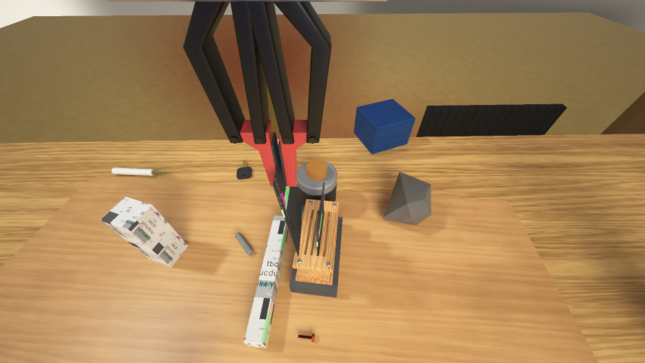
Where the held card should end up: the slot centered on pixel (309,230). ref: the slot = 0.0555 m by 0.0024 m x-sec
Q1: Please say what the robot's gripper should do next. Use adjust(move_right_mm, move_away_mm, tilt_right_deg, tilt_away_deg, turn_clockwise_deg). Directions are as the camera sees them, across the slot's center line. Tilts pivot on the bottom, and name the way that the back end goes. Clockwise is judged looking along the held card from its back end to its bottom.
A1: adjust(8.6, 18.1, 6, -5, 7)
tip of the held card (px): (300, 230)
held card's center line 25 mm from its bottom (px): (295, 213)
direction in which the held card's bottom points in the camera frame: [0.11, 0.72, 0.68]
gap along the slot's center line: 32.8 mm
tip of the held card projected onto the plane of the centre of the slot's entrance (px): (302, 246)
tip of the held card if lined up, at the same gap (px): (307, 213)
